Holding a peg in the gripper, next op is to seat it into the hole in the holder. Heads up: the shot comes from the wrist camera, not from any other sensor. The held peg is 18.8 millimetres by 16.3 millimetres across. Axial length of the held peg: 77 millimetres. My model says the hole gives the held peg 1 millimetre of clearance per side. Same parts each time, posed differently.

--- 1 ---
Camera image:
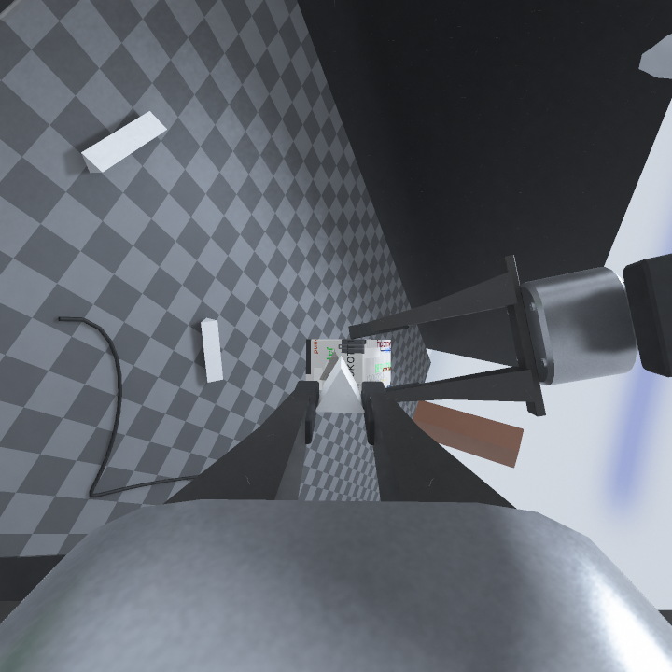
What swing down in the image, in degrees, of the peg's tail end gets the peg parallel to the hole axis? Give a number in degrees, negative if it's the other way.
-6

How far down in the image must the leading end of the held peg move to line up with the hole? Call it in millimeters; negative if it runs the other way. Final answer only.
-2.6

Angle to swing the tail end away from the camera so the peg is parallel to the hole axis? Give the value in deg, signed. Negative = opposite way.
+28
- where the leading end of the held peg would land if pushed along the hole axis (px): (351, 372)
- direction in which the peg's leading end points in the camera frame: [0.01, -0.03, 1.00]

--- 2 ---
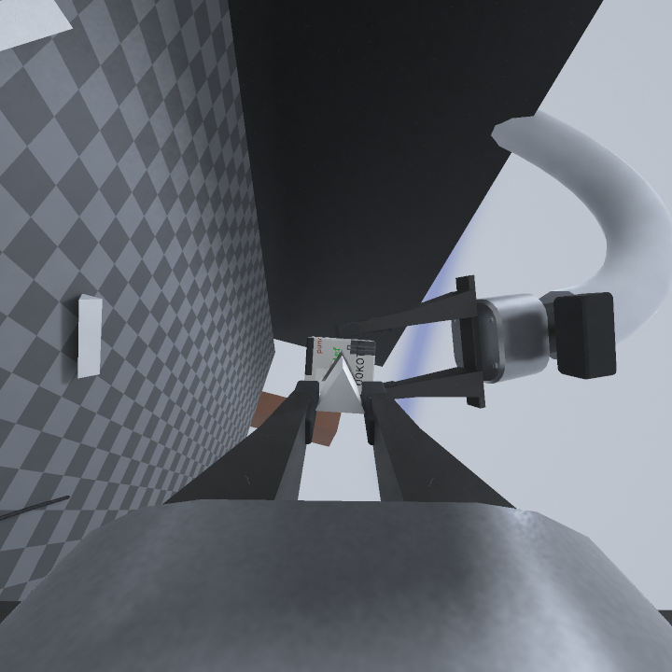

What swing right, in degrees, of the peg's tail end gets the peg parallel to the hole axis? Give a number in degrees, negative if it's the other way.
0

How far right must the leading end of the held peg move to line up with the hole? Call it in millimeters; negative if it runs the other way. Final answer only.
-0.6

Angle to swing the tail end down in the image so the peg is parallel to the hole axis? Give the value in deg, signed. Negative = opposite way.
0
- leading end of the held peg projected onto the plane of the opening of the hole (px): (340, 371)
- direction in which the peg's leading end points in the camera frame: [0.00, -0.03, 1.00]

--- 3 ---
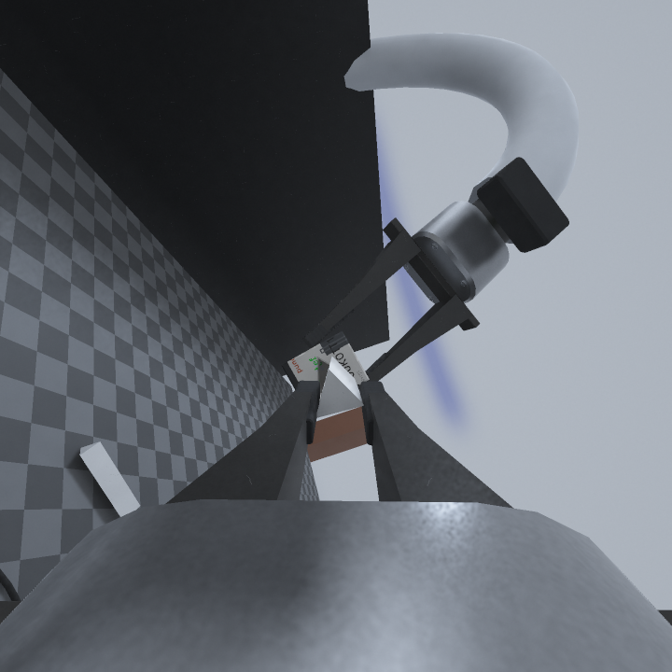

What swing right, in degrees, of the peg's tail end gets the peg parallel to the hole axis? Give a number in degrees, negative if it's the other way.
-1

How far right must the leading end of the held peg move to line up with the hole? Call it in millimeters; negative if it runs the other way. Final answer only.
-5.2

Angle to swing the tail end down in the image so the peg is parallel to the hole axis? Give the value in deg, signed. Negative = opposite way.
0
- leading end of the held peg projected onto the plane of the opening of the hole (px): (336, 372)
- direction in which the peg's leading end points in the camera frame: [0.00, -0.03, 1.00]
